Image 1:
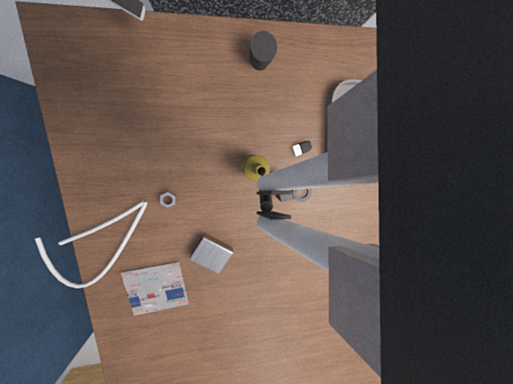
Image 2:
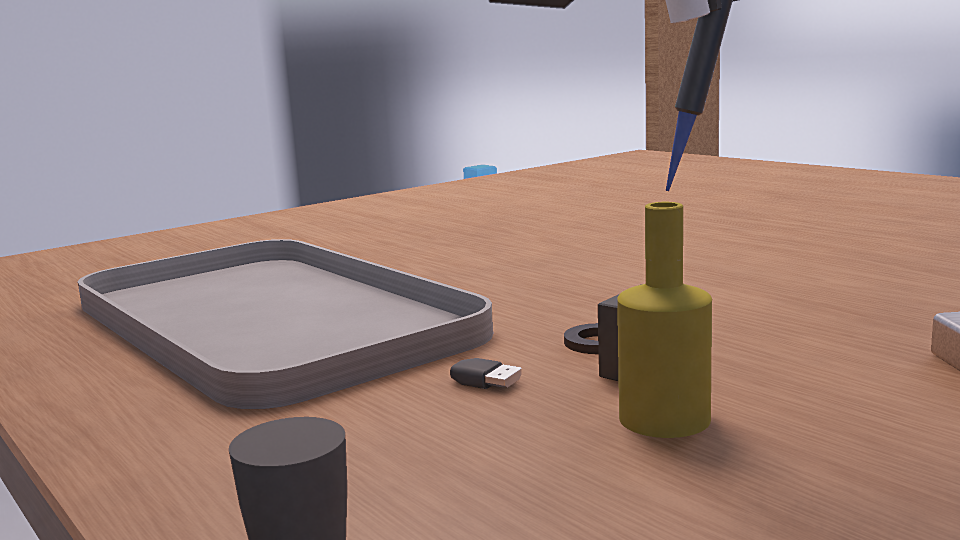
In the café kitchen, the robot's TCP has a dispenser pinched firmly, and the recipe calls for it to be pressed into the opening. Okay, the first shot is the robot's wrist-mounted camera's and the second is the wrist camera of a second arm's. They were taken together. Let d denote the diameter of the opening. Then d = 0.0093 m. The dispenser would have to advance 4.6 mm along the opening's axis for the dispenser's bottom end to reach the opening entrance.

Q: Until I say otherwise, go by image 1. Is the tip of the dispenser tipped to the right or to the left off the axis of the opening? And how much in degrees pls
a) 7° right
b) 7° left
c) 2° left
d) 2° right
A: a
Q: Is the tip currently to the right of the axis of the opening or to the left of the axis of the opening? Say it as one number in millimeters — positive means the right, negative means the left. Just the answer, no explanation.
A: -0.1
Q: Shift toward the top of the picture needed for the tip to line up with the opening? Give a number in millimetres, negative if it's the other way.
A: 1.5
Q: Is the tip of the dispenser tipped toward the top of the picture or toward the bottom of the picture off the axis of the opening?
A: Up
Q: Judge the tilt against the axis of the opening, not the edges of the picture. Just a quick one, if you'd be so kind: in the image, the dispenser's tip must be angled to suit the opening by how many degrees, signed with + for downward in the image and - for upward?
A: +14°
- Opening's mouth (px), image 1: [261, 171]
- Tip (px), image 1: [262, 172]
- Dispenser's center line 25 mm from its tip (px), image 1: [263, 182]
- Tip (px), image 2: [667, 190]
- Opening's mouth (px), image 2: [663, 204]
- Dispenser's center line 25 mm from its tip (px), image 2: [686, 117]
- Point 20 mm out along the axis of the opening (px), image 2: [663, 145]
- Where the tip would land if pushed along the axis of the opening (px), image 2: [667, 204]
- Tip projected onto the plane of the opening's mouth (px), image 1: [261, 172]
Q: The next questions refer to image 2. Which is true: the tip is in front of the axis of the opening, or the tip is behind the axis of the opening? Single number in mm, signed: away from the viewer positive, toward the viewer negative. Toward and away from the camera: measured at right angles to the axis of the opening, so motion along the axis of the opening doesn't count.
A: 1.0
